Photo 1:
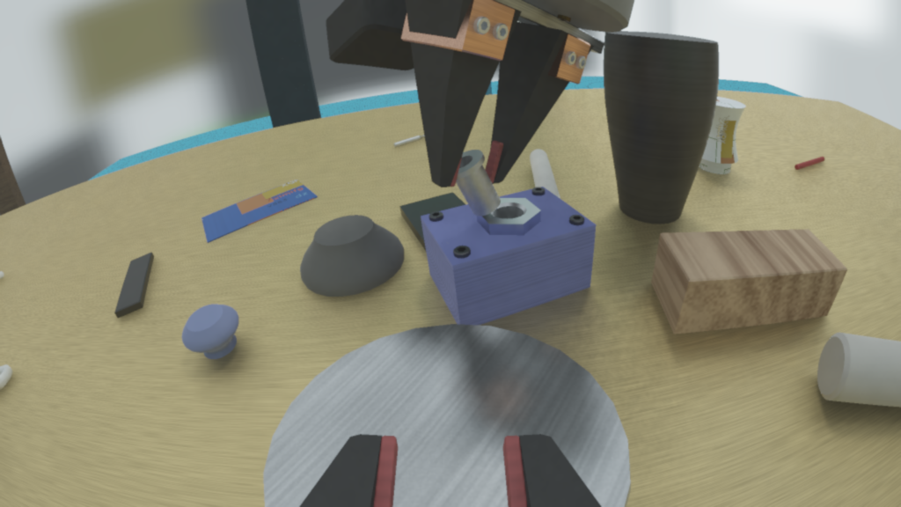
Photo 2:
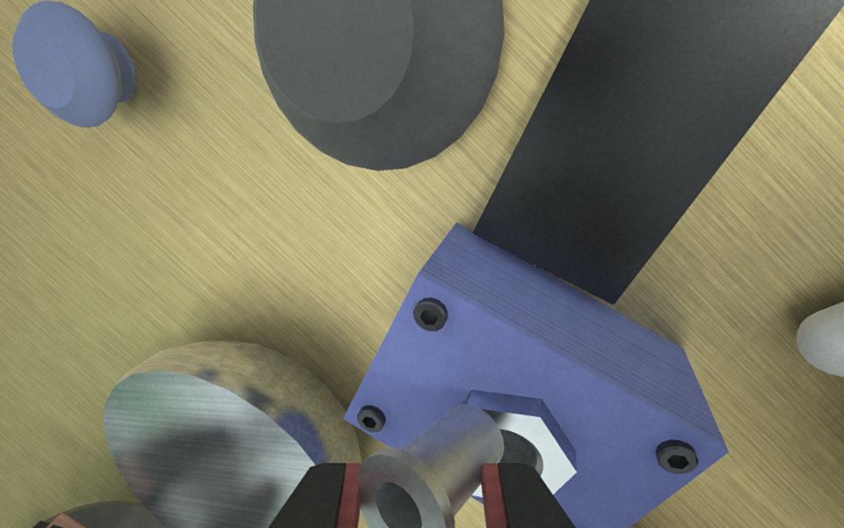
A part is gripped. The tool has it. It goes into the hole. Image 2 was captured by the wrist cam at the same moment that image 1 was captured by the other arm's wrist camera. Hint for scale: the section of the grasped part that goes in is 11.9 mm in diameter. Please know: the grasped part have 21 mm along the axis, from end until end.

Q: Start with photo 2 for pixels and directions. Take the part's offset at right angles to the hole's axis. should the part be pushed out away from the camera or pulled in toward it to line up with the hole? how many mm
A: pushed out away from the camera, 5.8 mm

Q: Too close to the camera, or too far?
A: Too close.

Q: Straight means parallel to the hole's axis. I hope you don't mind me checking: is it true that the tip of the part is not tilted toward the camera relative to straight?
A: Yes

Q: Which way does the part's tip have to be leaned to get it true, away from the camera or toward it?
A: Toward

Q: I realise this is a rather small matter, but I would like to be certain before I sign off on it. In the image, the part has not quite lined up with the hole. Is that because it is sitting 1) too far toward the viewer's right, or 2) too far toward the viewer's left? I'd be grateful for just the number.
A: 2

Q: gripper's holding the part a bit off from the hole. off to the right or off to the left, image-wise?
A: to the left

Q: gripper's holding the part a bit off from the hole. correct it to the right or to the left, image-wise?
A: to the right

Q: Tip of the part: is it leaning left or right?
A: Right.
